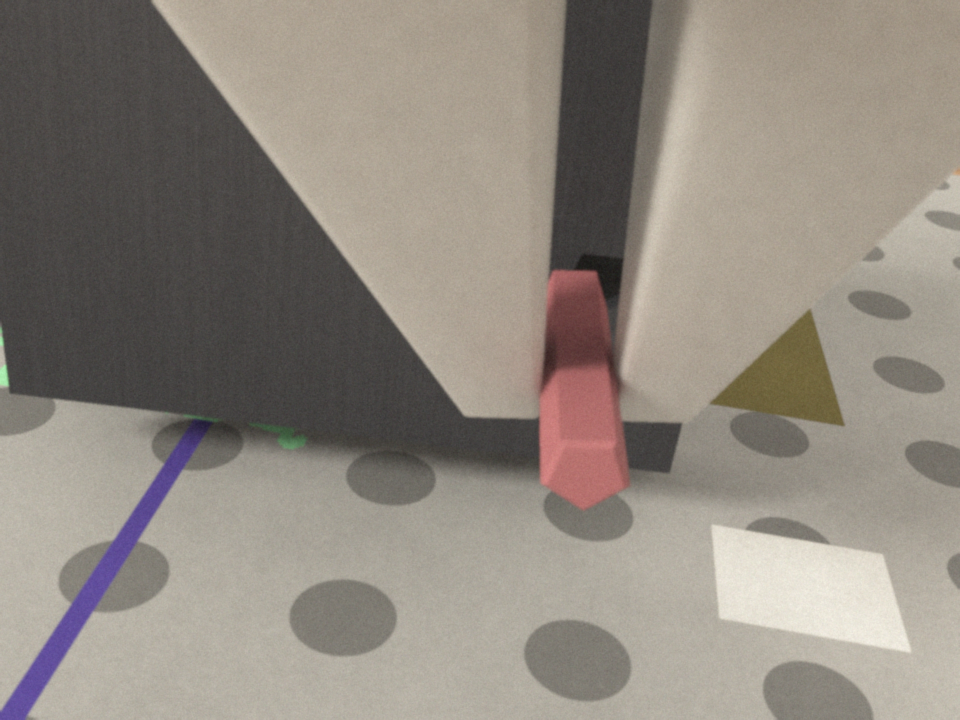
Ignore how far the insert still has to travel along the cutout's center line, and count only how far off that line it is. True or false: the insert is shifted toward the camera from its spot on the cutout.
True

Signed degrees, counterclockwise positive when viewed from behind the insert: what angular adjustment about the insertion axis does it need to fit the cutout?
-6

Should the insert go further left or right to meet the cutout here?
right

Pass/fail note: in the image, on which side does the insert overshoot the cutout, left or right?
Left
